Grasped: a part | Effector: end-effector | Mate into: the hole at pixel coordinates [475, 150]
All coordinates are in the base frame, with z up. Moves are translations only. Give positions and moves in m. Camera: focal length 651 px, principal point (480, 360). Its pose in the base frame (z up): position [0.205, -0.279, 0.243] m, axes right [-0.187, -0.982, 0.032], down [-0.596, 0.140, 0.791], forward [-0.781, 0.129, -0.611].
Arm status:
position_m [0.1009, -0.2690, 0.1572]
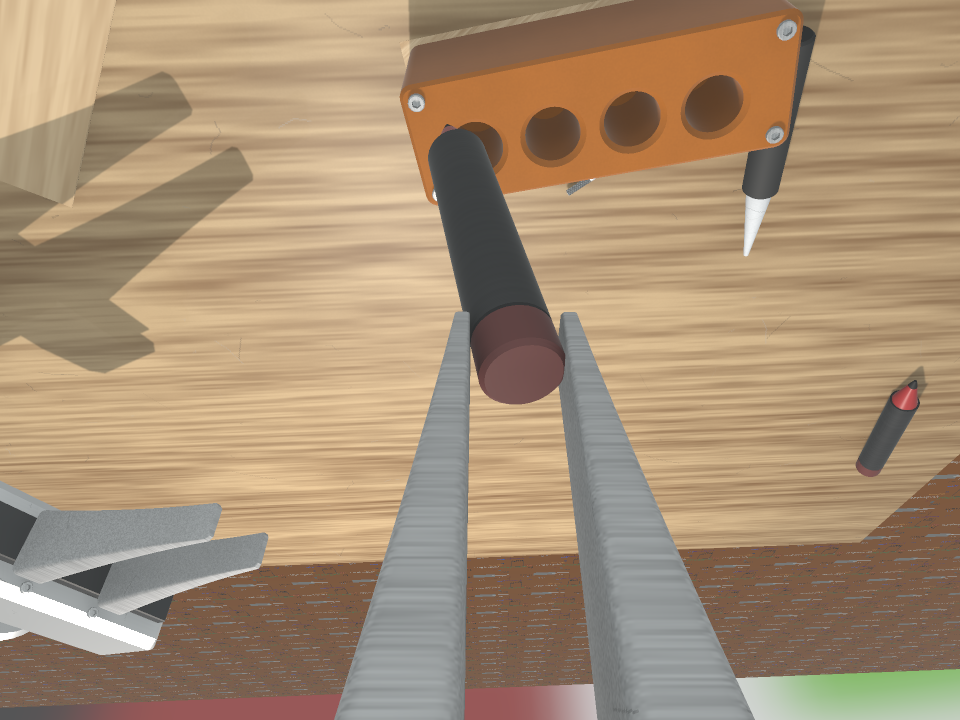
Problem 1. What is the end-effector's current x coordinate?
0.1009 m
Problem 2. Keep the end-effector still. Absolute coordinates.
[0.1009, -0.2690, 0.1572]
